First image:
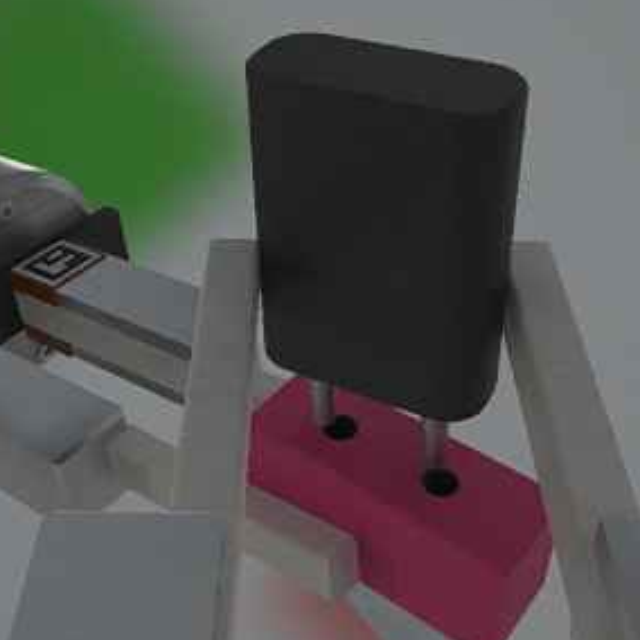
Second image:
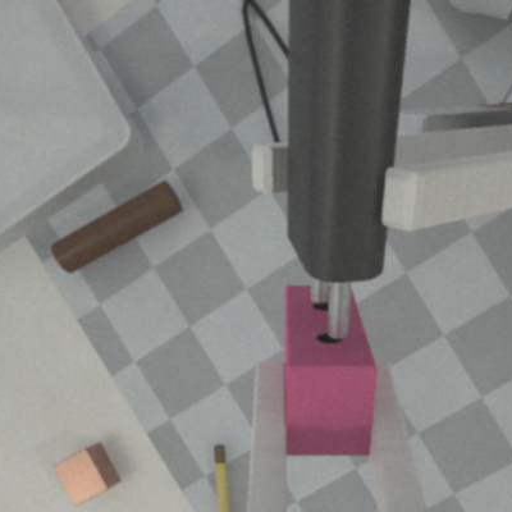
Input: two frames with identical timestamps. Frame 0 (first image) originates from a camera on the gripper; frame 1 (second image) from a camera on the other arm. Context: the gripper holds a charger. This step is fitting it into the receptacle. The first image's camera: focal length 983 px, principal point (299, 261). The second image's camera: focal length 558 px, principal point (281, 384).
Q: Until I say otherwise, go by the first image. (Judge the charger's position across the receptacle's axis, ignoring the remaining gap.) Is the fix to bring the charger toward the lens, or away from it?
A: Toward the lens, 1 mm.
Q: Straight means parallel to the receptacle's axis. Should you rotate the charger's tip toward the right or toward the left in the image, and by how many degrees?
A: Toward the left, 2°
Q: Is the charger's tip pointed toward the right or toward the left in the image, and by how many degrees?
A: Toward the right, 2°
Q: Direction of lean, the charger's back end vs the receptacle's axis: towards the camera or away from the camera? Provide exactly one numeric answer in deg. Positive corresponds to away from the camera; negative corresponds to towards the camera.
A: 1
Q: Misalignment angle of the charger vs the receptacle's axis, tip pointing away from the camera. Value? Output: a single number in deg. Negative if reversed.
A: -1
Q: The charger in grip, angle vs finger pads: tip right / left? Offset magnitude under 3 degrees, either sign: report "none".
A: none
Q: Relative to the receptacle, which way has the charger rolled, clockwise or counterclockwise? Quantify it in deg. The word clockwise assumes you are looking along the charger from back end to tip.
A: 9 degrees counterclockwise
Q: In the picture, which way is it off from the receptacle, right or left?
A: left
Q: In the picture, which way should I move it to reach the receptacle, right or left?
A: right
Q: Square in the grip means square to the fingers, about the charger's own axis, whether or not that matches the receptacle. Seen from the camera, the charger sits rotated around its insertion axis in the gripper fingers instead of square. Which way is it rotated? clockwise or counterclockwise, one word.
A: clockwise
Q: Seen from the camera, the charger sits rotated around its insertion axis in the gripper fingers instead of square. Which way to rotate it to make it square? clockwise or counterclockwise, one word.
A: counterclockwise
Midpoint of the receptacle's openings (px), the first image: (388, 454)
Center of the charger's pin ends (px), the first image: (376, 438)
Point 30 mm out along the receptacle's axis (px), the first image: (400, 306)
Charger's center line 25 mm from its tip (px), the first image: (378, 313)
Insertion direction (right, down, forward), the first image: [0.00, 0.81, 0.59]
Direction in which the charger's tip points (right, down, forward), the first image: [0.03, 0.82, 0.57]
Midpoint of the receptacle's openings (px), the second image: (326, 321)
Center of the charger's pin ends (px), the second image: (327, 317)
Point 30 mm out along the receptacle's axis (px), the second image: (332, 190)
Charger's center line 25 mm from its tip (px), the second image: (333, 208)
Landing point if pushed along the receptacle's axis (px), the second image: (327, 325)
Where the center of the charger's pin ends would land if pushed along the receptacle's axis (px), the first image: (375, 447)
